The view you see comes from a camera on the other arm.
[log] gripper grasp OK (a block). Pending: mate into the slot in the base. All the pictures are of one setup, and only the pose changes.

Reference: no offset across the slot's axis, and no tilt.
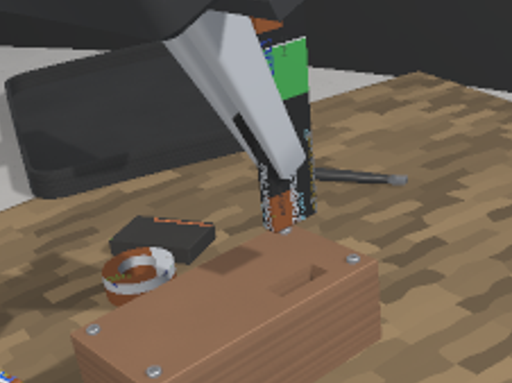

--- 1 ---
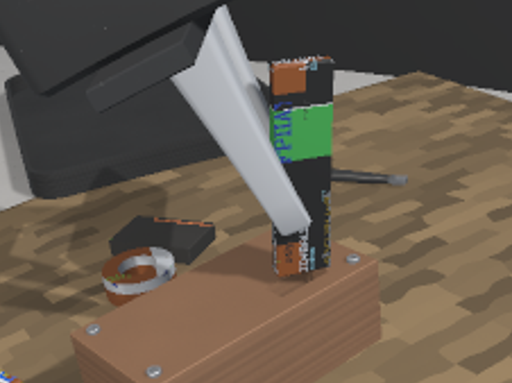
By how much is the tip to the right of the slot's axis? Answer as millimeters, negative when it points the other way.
1.8
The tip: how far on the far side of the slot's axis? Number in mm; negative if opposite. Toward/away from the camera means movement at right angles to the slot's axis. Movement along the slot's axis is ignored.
1.5
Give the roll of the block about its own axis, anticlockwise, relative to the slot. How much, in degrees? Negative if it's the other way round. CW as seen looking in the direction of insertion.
-24
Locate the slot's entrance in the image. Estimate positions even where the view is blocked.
[297, 280]

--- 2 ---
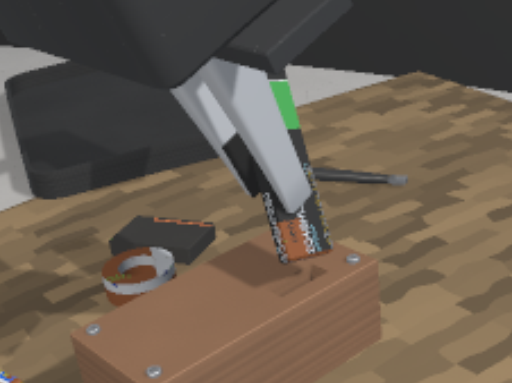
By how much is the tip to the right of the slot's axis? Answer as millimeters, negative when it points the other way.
3.9
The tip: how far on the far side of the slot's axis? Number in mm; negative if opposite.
-5.7
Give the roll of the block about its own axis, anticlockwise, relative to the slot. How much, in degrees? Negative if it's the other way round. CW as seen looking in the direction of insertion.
-1
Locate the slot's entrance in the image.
[297, 280]

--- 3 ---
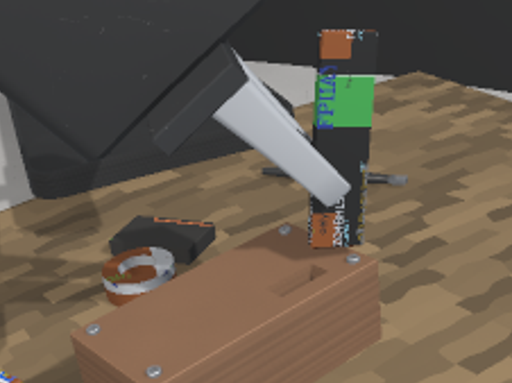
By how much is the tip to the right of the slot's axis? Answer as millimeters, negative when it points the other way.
12.7
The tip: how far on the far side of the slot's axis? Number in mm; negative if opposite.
11.2
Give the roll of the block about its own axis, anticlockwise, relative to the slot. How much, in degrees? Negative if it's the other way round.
-28
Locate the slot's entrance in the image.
[297, 280]

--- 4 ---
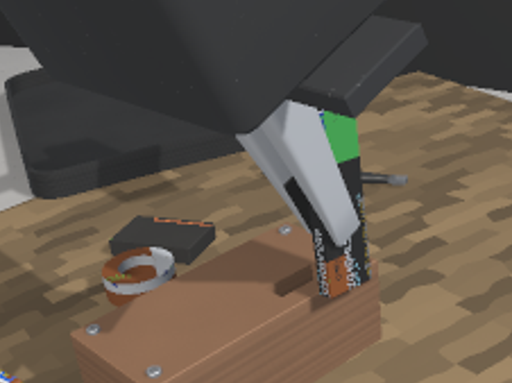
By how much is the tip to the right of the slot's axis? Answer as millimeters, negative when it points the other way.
14.6
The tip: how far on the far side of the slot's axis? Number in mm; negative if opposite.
-9.5
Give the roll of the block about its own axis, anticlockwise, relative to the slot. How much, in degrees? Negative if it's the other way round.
0
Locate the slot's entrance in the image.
[297, 280]

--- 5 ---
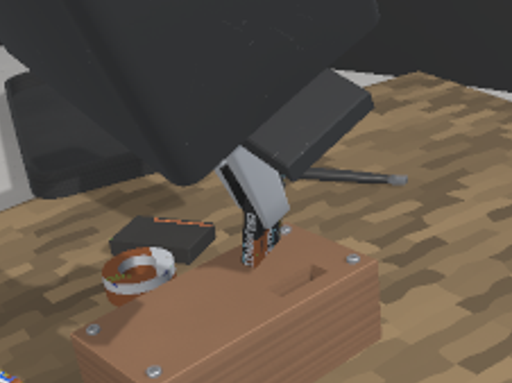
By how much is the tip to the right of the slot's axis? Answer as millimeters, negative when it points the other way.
-10.1
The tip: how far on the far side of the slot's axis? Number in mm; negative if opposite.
13.8
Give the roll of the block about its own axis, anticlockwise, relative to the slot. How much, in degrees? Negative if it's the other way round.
21
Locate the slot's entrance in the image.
[297, 280]

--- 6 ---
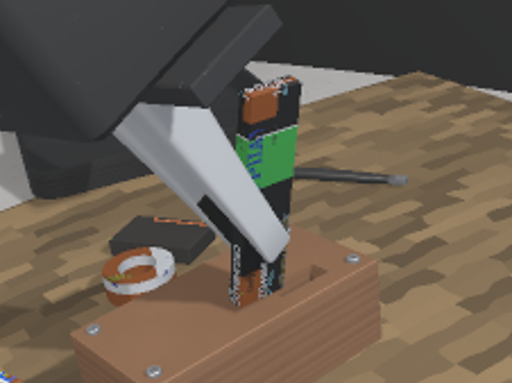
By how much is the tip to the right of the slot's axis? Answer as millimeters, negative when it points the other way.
-12.5
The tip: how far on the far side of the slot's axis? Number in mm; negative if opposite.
-8.7
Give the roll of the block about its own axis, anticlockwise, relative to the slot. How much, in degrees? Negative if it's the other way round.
0
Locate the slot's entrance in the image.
[297, 280]

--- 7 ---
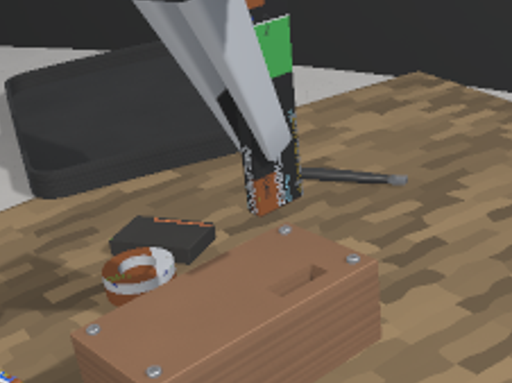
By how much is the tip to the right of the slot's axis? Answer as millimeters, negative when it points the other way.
-3.8
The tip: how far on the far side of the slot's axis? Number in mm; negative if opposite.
-3.0
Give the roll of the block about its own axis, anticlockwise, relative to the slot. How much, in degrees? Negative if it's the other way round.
1
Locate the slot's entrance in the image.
[297, 280]
